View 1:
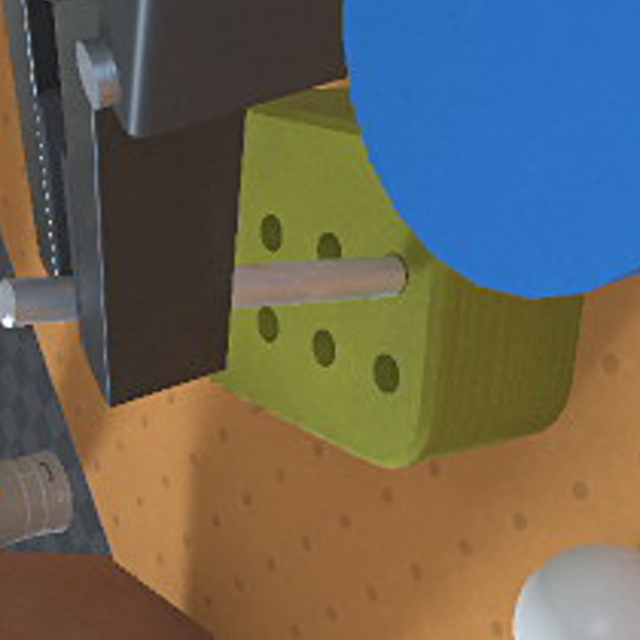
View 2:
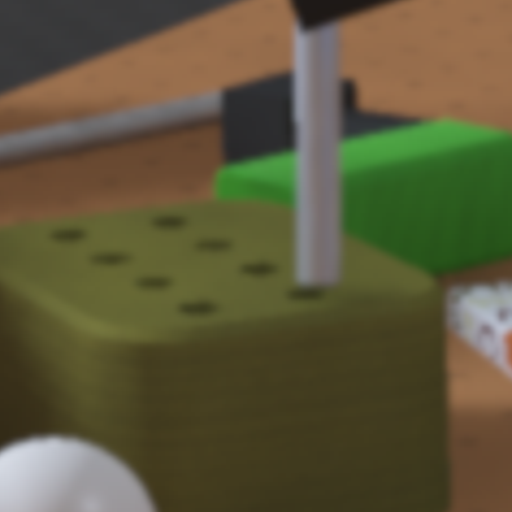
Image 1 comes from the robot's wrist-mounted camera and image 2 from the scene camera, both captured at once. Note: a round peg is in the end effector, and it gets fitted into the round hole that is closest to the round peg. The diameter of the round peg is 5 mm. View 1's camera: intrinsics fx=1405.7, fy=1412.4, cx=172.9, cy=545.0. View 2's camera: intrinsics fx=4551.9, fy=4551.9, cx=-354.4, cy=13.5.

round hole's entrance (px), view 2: (308, 294)
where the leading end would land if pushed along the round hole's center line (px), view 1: (404, 274)
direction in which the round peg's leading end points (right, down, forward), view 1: [0.87, -0.14, 0.46]
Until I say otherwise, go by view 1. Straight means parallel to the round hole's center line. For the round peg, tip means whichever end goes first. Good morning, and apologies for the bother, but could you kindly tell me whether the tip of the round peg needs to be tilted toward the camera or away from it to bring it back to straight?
Away
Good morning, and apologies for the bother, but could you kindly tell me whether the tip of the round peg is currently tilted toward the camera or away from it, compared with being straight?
Toward
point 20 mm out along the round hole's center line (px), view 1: (264, 294)
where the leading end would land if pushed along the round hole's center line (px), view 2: (319, 297)
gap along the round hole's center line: 1.3 mm
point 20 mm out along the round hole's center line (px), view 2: (303, 120)
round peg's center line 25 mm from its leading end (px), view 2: (318, 64)
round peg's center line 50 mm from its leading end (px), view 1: (25, 301)
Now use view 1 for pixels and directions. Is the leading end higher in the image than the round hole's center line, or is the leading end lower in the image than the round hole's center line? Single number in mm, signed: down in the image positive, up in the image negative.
0.3
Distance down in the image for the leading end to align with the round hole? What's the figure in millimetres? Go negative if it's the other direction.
-0.3
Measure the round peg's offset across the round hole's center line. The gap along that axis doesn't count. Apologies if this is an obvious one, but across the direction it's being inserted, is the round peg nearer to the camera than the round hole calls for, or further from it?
nearer
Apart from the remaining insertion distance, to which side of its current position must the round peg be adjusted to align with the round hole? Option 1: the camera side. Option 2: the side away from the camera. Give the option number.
2
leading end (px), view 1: (396, 275)
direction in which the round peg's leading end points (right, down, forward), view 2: [0.02, 0.99, 0.11]
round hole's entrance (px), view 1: (393, 273)
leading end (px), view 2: (318, 286)
